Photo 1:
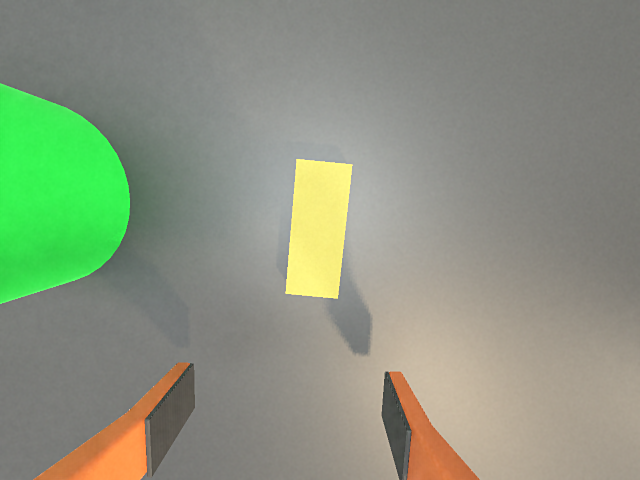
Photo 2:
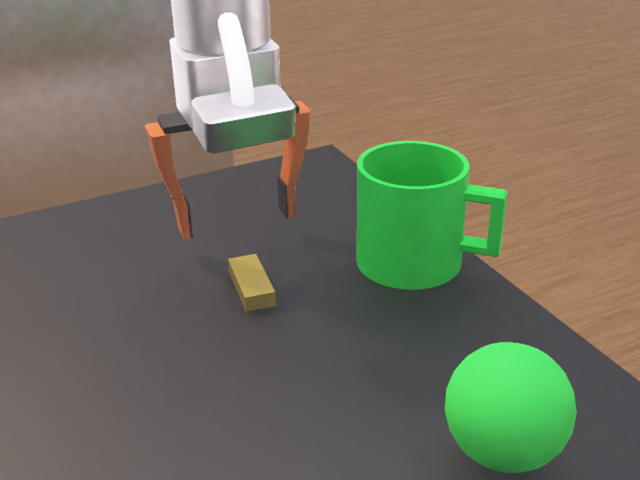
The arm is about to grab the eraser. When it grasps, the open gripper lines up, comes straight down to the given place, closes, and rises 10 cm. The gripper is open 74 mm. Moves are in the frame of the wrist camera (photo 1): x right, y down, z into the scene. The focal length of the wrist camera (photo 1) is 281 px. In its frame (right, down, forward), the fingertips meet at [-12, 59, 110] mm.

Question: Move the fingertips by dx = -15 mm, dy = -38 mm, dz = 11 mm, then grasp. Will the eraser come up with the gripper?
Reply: No.

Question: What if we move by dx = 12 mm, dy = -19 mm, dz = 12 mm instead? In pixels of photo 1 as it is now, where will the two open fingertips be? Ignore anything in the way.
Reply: [235, 328] and [404, 335]

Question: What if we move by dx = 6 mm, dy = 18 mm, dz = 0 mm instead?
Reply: [209, 430] and [397, 438]

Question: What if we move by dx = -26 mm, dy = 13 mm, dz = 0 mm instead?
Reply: [129, 418] and [317, 426]

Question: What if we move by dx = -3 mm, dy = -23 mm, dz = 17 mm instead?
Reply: [205, 316] and [368, 322]

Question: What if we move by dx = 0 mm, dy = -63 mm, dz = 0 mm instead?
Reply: [194, 226] and [382, 234]

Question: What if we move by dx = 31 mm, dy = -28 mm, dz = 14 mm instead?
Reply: [279, 304] and [447, 311]
